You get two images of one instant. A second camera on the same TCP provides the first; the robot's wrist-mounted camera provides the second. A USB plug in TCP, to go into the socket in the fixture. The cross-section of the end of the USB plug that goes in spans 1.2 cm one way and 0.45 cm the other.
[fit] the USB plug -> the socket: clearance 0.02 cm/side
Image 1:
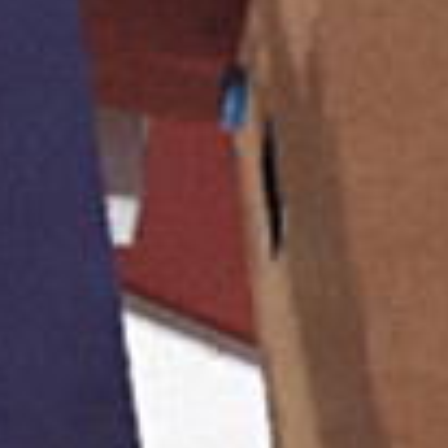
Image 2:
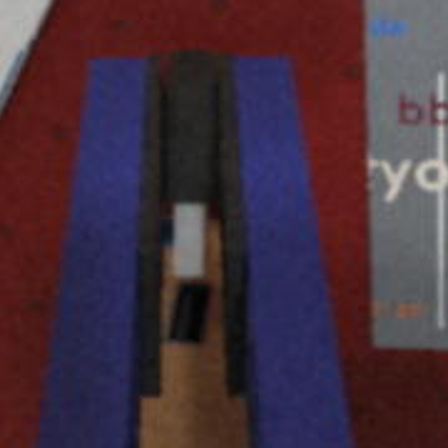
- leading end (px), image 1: (141, 178)
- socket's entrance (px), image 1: (271, 188)
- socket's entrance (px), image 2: (190, 312)
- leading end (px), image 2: (188, 254)
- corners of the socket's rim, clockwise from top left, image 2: (179, 283), (211, 285), (201, 343), (167, 340)
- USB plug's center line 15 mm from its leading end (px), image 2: (190, 160)
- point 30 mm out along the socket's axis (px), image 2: (189, 140)
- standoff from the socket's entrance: 10.6 mm
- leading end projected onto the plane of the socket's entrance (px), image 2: (189, 312)
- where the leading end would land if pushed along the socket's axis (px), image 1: (271, 190)
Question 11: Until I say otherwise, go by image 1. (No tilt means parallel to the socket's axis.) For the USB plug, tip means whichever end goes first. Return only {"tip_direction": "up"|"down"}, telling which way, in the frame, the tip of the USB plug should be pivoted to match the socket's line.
{"tip_direction": "up"}
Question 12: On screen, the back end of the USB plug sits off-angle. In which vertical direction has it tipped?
Up
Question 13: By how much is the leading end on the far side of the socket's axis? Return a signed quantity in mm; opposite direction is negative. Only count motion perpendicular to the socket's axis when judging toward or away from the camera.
0.1
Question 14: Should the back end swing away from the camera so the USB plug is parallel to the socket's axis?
no
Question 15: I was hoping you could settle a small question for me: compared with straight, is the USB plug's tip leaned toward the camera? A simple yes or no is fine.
Yes
